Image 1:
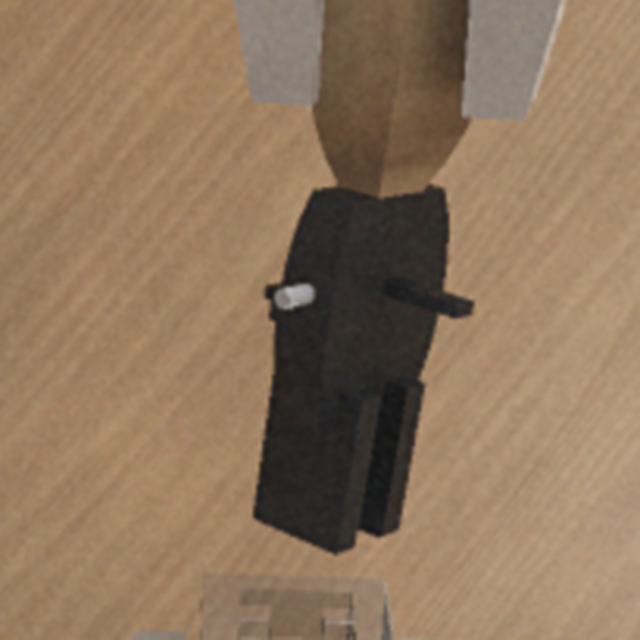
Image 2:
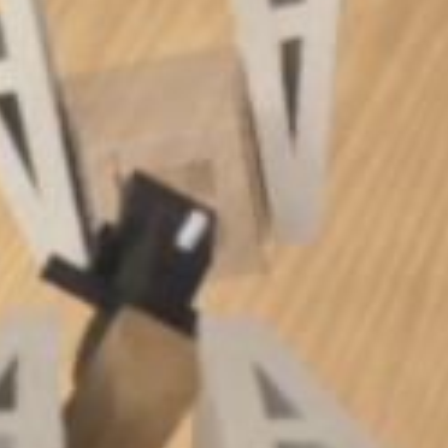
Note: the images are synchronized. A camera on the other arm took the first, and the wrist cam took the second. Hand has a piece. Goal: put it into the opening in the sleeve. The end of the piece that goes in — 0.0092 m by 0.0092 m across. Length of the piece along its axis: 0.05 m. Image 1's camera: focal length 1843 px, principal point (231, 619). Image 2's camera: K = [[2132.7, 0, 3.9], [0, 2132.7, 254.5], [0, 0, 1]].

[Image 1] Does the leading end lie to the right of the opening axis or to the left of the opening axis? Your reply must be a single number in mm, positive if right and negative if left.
+2.1
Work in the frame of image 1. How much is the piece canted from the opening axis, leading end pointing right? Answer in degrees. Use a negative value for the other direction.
-5.4
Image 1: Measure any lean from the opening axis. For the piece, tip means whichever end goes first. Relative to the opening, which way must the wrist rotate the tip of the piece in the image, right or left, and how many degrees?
Right, 5.4 degrees
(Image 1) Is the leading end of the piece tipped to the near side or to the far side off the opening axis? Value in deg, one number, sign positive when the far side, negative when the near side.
-0.5
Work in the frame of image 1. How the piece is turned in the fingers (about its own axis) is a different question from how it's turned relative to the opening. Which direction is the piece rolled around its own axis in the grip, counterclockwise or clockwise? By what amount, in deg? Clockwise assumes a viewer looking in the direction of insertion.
clockwise, 27.0°
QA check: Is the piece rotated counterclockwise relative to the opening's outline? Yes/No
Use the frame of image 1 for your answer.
No
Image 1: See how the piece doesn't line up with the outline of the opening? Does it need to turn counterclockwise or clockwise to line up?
counterclockwise
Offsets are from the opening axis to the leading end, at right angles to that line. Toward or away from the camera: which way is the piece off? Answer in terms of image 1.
Toward the camera
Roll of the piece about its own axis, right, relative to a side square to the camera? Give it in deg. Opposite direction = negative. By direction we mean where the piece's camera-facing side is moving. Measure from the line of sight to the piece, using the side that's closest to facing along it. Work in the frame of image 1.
-33.7
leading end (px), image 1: (325, 526)
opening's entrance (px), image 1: (297, 613)
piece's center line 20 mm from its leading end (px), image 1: (361, 303)
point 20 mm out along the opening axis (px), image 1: (308, 403)
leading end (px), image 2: (153, 225)
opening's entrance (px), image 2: (172, 213)
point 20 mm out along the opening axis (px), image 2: (182, 285)
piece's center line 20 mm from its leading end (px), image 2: (141, 306)
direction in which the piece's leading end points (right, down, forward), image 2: [0.12, -0.38, 0.92]
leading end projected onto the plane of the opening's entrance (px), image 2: (149, 192)
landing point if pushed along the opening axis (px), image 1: (319, 627)
